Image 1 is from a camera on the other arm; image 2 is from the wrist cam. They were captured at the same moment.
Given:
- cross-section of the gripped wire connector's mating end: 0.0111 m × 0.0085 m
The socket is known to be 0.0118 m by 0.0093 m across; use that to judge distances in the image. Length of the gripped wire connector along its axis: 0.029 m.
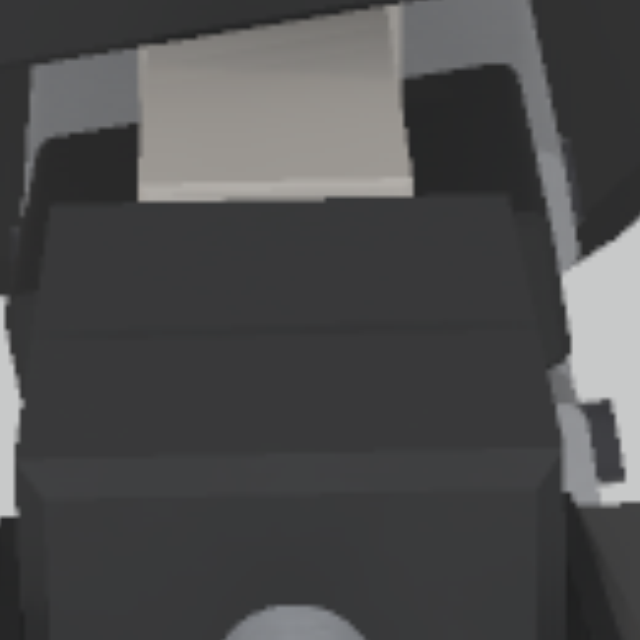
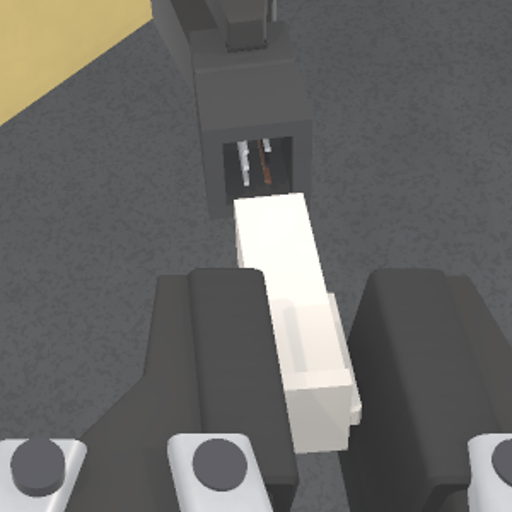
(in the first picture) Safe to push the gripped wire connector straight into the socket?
Yes. It's lined up and straight, so push it straight in.
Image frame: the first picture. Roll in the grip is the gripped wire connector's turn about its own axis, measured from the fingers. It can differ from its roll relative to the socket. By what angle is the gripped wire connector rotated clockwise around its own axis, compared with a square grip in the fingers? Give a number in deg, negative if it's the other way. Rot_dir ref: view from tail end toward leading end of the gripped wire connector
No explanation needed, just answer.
-9
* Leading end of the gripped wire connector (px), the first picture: (277, 282)
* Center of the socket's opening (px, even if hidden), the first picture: (283, 379)
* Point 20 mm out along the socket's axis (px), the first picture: (276, 199)
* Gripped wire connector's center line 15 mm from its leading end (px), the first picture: (272, 161)
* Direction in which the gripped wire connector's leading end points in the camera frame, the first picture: [-0.02, 0.27, -0.96]
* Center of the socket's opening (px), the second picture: (258, 172)
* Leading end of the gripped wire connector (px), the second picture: (268, 224)
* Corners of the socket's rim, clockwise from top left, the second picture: (222, 143), (292, 136), (292, 199), (226, 205)
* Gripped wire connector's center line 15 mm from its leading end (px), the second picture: (286, 318)
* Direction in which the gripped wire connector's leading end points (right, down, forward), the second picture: [0.00, -0.68, 0.73]
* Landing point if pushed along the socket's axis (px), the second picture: (258, 171)
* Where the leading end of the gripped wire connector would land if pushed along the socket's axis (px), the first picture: (280, 379)
